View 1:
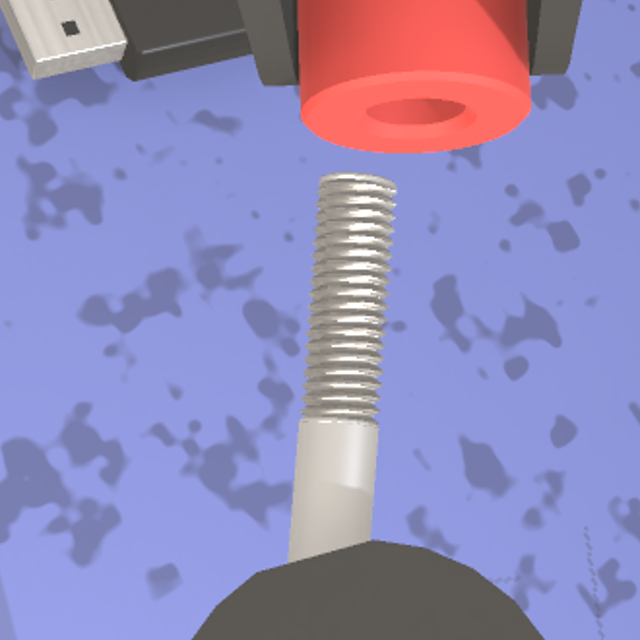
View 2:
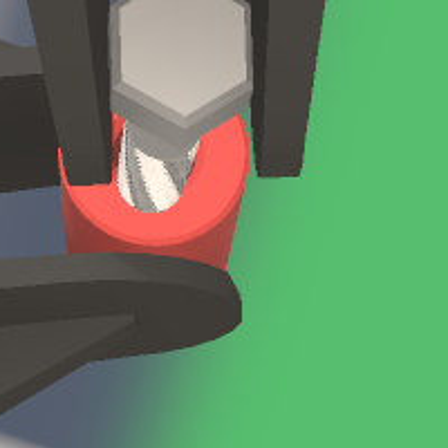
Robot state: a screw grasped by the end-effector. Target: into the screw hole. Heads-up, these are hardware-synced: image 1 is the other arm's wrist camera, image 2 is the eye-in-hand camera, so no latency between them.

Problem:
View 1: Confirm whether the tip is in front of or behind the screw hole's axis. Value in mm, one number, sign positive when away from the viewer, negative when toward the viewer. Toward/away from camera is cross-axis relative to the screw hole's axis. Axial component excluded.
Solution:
-0.4

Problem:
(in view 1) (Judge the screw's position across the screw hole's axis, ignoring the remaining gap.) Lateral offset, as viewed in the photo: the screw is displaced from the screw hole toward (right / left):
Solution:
Left

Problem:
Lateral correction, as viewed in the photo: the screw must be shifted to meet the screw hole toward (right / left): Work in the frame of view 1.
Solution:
Right

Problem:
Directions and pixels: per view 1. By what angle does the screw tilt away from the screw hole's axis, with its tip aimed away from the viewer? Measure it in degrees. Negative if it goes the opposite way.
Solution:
-2

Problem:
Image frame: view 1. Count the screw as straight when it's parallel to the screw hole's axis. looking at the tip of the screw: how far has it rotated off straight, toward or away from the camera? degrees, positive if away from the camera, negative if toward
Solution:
-2°
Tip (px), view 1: (358, 182)
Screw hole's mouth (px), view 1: (416, 119)
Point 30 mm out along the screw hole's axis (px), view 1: (434, 605)
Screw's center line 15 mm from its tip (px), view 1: (338, 424)
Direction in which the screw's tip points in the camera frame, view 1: [0.07, -0.99, 0.08]
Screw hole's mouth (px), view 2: (154, 150)
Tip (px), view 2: (150, 180)
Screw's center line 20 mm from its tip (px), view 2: (170, 98)
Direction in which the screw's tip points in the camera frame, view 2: [-0.07, 0.00, 1.00]
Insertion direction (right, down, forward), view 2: [-0.04, 0.11, 0.99]
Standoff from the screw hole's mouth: 4.0 mm
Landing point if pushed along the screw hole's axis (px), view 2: (149, 199)
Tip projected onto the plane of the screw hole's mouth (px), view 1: (355, 119)
